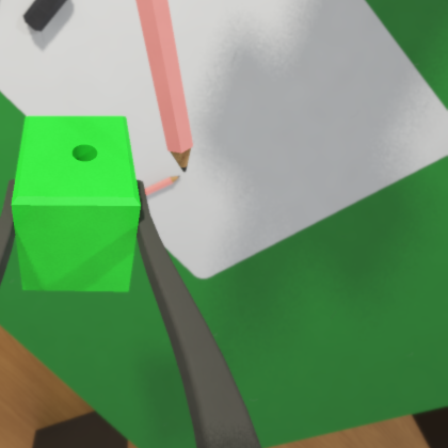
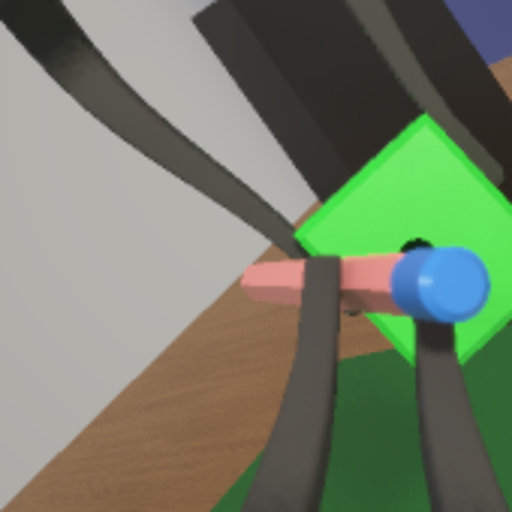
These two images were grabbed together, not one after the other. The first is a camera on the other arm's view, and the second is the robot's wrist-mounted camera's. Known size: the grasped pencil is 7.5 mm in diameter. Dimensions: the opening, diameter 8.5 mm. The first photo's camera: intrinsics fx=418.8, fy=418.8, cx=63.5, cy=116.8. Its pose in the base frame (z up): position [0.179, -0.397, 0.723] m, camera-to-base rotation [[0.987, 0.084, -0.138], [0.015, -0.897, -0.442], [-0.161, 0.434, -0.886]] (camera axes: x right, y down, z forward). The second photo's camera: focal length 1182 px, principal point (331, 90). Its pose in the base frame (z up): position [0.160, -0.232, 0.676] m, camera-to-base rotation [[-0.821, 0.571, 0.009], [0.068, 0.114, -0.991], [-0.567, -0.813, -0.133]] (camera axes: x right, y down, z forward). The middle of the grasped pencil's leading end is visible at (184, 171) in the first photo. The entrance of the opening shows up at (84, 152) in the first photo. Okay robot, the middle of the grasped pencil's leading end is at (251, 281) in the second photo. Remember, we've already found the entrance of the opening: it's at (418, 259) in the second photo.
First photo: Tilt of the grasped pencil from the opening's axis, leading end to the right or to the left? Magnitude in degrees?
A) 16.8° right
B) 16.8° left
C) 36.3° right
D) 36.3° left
A
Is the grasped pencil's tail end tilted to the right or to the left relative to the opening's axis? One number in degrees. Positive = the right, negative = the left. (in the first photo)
-16.8
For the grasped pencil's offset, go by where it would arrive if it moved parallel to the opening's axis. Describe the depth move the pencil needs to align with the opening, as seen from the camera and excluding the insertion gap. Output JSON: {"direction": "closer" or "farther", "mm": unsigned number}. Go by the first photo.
{"direction": "farther", "mm": 15}
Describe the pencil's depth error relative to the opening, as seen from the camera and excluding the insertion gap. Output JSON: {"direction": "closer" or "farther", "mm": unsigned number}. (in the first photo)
{"direction": "closer", "mm": 15}
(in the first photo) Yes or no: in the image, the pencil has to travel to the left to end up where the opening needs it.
Yes
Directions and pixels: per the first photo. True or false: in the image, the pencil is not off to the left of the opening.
True
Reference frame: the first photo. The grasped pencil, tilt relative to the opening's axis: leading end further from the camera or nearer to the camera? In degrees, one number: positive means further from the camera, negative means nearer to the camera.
-3.0
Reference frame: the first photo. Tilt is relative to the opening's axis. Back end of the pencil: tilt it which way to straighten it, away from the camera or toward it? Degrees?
Toward the camera, 3.0°
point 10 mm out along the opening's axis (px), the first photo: (85, 129)
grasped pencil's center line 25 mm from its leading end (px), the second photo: (274, 281)
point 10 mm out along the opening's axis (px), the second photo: (419, 264)
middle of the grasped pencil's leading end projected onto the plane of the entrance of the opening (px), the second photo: (257, 274)
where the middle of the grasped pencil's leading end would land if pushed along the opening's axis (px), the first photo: (178, 199)
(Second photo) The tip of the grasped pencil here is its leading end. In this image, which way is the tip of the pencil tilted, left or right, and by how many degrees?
Left, 15.7 degrees
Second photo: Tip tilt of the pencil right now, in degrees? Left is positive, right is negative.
+15.7°
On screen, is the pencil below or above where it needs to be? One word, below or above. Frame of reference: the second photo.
below
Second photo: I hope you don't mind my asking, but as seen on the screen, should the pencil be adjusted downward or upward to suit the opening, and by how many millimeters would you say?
Upward, 3 mm
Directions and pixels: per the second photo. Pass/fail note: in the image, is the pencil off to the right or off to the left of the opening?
Off to the left
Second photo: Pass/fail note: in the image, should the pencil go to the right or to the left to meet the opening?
To the right
